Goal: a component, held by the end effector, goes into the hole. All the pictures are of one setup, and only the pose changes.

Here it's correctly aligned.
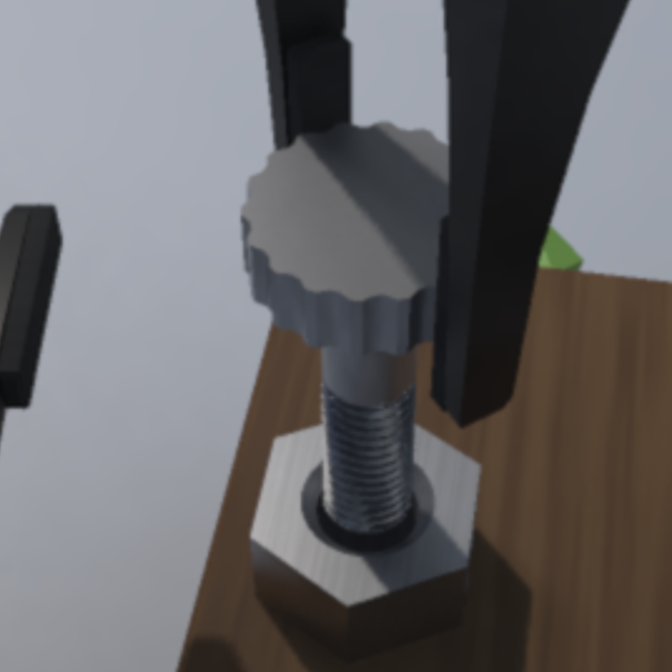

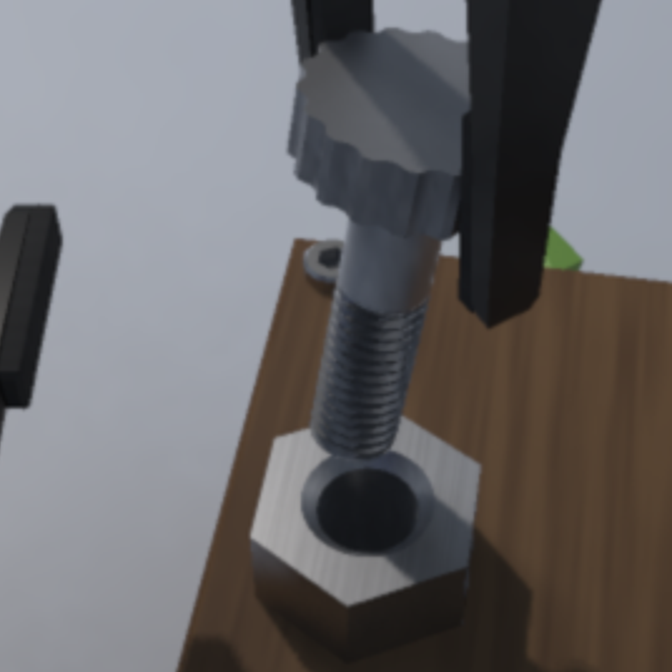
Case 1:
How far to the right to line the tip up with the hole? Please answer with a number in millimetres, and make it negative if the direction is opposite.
+1

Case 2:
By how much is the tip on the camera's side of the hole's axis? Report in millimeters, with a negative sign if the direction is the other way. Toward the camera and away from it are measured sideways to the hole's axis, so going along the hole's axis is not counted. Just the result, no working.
-4

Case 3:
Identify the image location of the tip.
[352, 431]

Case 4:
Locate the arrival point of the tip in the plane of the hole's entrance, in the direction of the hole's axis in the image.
[352, 466]

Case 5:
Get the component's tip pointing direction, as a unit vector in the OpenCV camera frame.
[-0.16, 0.76, 0.63]

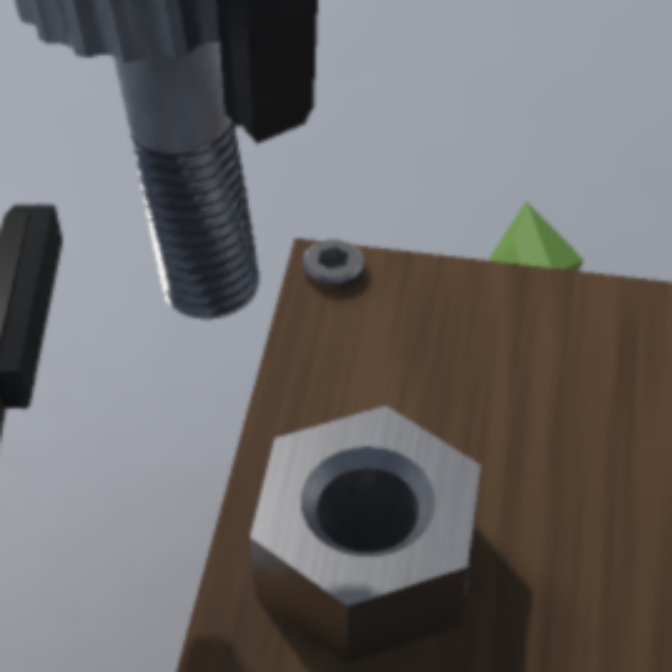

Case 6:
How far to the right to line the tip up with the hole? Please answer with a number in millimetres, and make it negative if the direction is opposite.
+13

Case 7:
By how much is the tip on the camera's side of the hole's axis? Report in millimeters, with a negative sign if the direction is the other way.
-6

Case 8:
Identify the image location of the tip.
[212, 287]

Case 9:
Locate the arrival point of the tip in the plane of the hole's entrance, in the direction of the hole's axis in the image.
[228, 455]

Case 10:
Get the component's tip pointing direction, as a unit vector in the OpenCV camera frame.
[0.06, 0.71, 0.70]

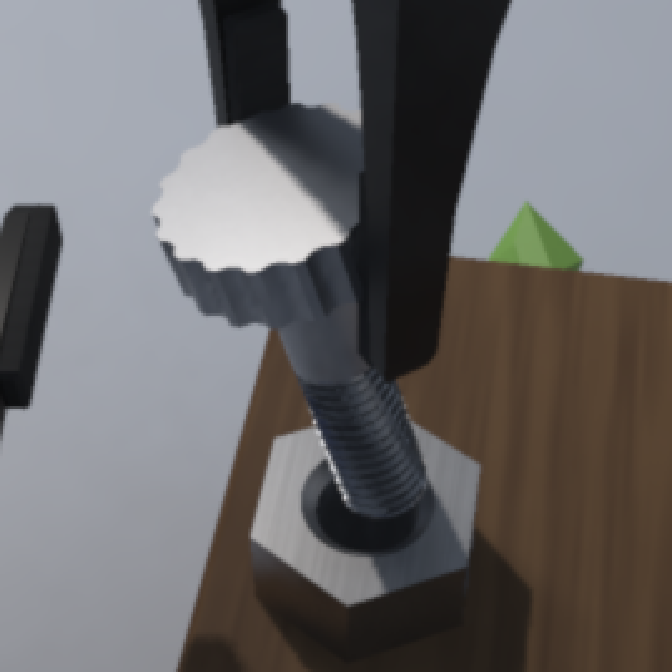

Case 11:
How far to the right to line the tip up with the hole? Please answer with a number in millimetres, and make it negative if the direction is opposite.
-2

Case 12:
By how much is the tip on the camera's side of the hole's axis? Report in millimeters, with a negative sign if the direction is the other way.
-1

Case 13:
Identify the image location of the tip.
[386, 485]

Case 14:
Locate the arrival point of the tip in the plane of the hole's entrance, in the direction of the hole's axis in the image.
[385, 492]

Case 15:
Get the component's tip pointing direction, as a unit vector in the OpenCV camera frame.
[0.23, 0.72, 0.66]

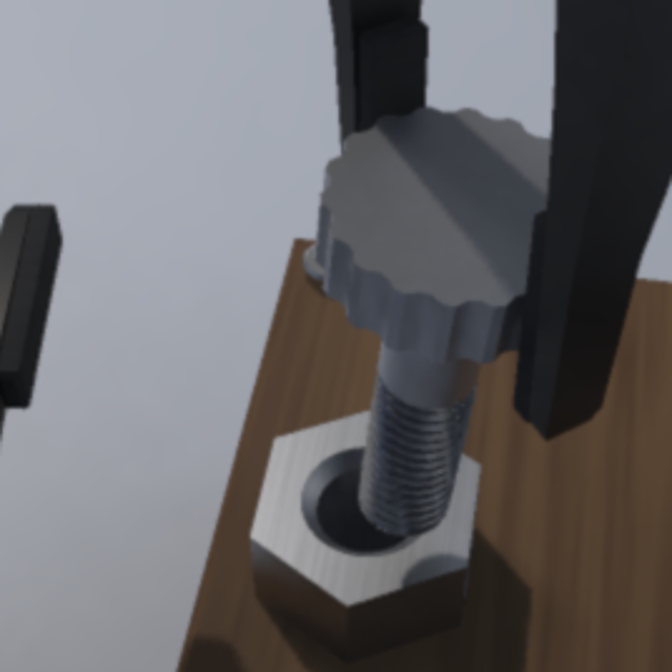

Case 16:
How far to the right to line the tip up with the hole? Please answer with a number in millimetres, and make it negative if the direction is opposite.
-3

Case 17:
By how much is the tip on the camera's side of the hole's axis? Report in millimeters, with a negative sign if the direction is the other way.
+4

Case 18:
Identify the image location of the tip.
[404, 499]

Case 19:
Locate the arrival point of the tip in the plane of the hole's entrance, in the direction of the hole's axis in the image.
[402, 541]

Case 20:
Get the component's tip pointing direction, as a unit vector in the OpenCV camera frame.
[-0.09, 0.67, 0.73]

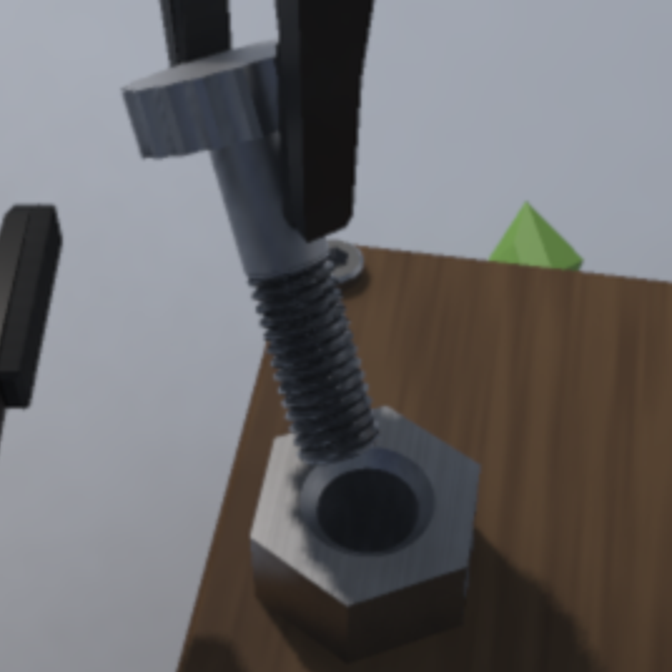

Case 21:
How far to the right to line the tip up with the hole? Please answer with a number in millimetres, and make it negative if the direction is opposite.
+2

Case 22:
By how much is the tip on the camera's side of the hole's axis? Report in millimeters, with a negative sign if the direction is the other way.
-4

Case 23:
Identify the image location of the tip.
[340, 447]

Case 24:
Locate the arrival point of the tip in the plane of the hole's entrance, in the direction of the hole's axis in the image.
[340, 465]

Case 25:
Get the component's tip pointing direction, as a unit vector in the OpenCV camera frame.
[0.26, 0.94, 0.23]

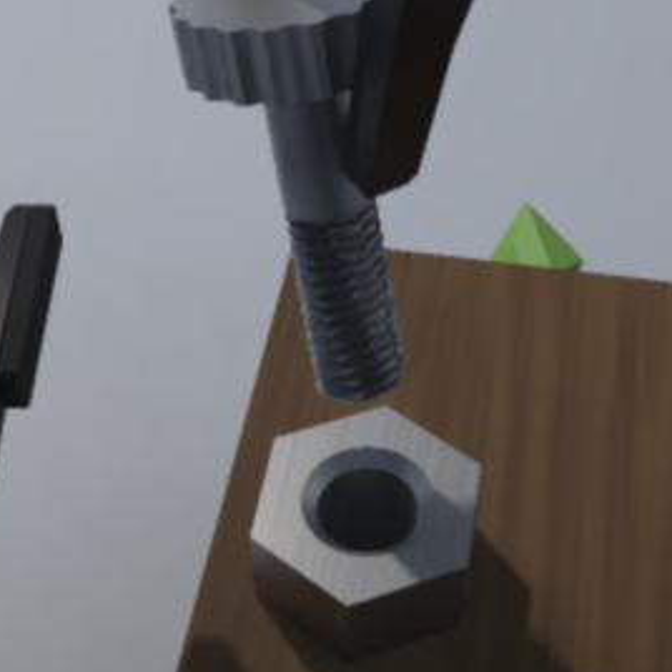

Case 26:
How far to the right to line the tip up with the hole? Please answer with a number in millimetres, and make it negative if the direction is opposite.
+1

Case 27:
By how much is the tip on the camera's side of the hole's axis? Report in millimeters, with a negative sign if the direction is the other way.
-5

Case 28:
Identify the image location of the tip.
[361, 380]

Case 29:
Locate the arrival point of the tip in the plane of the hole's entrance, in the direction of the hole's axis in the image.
[361, 453]

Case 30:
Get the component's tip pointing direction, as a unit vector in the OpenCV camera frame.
[0.14, 0.87, 0.47]
